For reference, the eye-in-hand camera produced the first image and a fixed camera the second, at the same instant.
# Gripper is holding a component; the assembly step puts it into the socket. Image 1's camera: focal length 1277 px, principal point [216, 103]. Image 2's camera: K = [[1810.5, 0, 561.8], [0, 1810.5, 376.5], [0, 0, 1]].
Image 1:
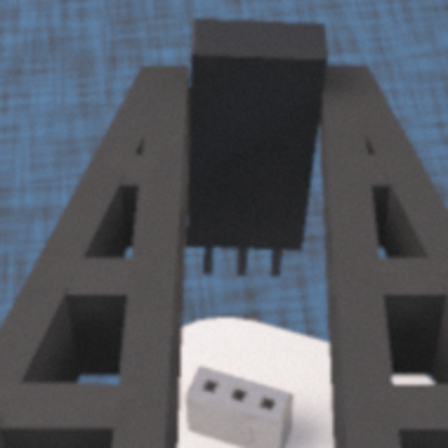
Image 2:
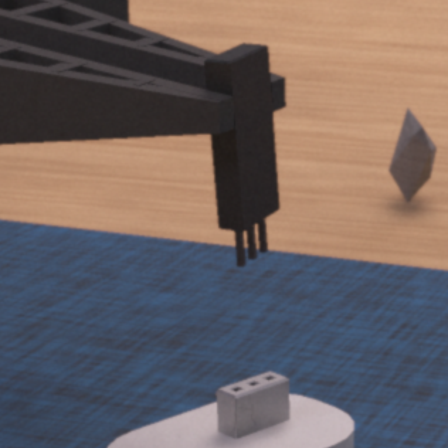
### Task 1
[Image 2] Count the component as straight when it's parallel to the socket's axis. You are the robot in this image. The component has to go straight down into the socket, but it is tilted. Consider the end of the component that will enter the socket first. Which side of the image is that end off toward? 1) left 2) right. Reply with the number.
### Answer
2

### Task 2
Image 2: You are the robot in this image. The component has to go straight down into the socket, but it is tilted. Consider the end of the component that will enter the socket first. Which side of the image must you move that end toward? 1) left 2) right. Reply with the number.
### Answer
1

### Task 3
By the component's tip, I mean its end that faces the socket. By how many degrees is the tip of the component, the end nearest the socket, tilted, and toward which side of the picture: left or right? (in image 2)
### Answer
3° to the right

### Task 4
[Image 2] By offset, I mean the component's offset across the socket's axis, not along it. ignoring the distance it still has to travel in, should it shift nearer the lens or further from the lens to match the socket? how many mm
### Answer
further from the lens, 0.9 mm

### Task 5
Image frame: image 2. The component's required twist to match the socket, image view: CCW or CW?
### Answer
CW

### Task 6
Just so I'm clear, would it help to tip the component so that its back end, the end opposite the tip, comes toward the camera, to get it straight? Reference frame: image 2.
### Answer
No

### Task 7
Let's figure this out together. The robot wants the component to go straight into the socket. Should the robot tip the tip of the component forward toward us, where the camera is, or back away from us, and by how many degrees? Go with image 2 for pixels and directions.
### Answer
Forward toward us, 2 degrees.
